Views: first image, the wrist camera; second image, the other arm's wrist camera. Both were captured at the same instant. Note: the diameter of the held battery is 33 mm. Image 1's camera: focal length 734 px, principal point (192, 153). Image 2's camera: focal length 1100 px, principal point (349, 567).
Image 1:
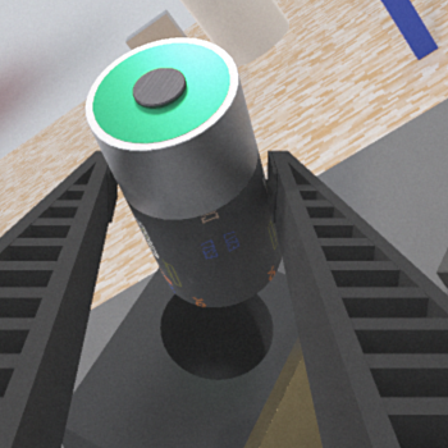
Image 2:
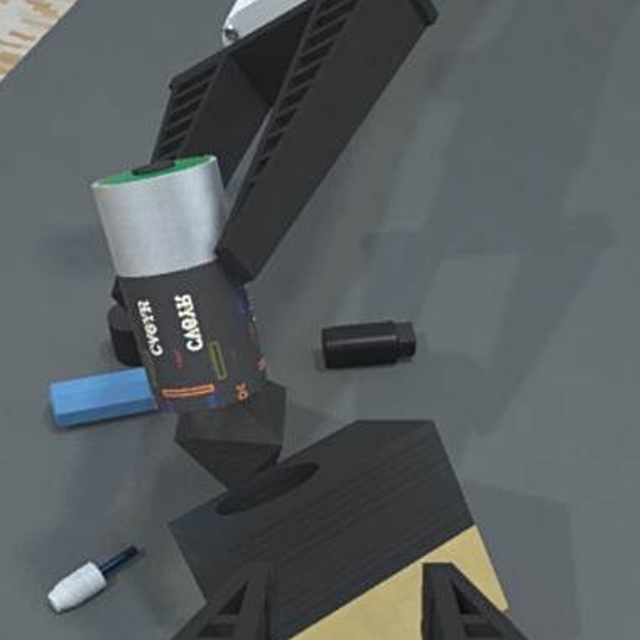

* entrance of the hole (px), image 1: (216, 326)
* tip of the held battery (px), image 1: (221, 253)
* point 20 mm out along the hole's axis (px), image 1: (218, 290)
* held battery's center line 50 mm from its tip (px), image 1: (173, 125)
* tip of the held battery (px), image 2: (211, 392)
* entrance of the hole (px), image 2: (266, 488)
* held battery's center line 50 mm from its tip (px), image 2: (165, 213)
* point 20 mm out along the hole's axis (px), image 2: (238, 426)
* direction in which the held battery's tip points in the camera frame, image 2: [0.19, 0.87, 0.45]
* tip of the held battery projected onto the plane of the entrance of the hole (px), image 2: (258, 493)
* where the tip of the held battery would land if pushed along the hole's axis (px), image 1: (218, 315)
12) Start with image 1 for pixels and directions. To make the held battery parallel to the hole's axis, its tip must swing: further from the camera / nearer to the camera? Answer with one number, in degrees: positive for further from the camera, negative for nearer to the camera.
-1
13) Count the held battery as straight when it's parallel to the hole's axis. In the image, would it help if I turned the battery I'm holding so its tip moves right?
No
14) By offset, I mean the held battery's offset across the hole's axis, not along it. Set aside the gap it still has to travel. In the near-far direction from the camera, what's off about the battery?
It's too far from the camera.
